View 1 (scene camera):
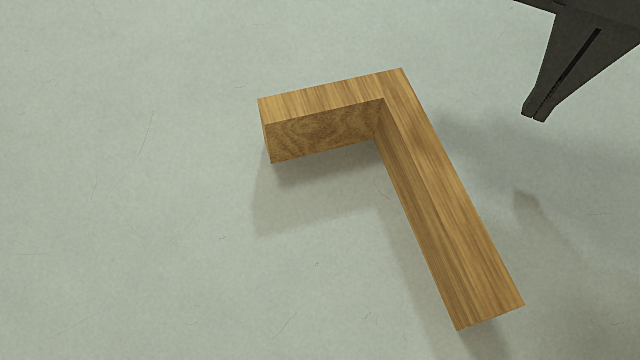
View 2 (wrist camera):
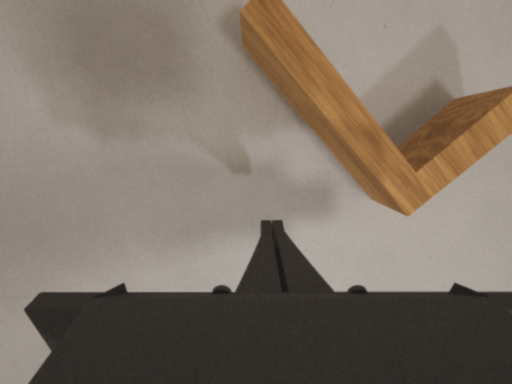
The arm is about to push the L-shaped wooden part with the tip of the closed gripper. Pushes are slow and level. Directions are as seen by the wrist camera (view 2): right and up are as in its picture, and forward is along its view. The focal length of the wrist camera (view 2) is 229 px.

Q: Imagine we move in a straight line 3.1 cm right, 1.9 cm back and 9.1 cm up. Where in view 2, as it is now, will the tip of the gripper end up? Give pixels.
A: (351, 5)

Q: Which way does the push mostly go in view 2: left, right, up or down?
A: up

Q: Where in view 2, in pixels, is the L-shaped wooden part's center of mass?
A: (369, 125)

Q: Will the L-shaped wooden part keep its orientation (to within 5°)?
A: No.

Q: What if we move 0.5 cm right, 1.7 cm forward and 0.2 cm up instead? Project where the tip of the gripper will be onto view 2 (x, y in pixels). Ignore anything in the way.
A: (277, 218)

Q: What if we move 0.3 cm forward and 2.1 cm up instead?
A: (270, 183)
